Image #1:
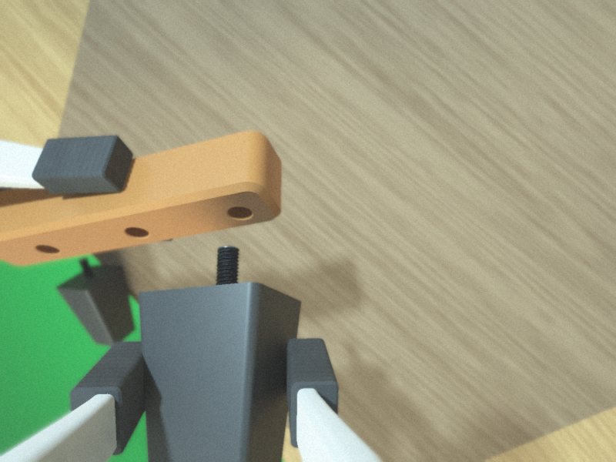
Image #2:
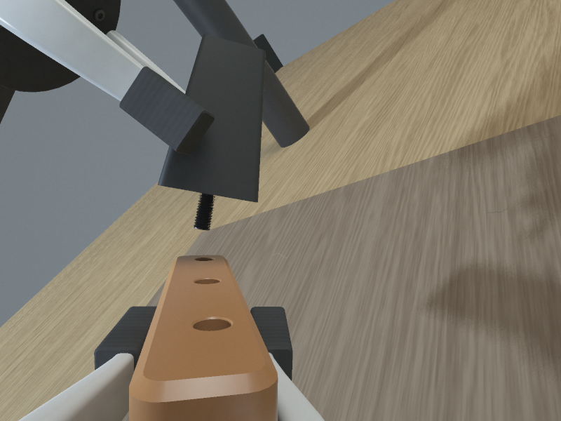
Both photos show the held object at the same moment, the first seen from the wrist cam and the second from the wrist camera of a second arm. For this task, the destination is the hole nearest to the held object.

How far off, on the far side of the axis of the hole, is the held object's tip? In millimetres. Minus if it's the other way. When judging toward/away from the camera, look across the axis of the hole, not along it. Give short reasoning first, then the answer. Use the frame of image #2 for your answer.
Image #2: leading end at (201, 228), hole at (204, 259)
Image #1: leading end at (228, 248), hole at (239, 213)
Let g be the gap along the axis, d the offset away from image #2's camera, and s the offset to the right in image #2
s ≈ -1.0 mm
In image #2 it looks 10.5 mm out along the axis: 0.99 g + 0.17 d = 10.5
In image #1 it looks -2.4 mm across the axis (right is positive): 0.89 d + 0.46 s = -2.4
Solving: g = 11.0 mm, d = -2.2 mm
Answer: -2.2

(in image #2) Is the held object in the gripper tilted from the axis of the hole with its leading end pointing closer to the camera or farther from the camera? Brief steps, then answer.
If it were straight, the held object would be seen about 85° from end-on
It's seen about 82° from end-on
Its tail end leans 85 - 82 = 3° closer to the camera, so its leading end points farther from the camera
Answer: Farther

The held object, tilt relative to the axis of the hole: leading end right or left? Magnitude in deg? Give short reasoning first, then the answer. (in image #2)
Leading end at (201, 228)
50 mm back along its center line: (226, 84)
If it were straight, that would be at (201, 82)
The difference has a component of 25.0 px right
At about 2.98 px/mm, that's 25.0 / 2.98 = 8.4 mm
Its tail end leans asin(8.4 / 50) = 10° that way, so its leading end points left
Answer: 10° left
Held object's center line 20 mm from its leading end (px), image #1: (225, 325)
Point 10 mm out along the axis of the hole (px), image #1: (237, 245)
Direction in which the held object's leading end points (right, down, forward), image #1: [-0.02, -0.95, 0.32]
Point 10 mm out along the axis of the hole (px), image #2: (204, 231)
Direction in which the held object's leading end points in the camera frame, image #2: [-0.18, 0.98, 0.06]
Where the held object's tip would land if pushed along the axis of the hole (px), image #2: (201, 260)
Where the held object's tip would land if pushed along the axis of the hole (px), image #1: (231, 213)

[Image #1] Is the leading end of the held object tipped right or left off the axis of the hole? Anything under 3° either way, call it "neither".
neither

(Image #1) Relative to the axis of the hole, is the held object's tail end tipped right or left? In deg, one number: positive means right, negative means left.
2
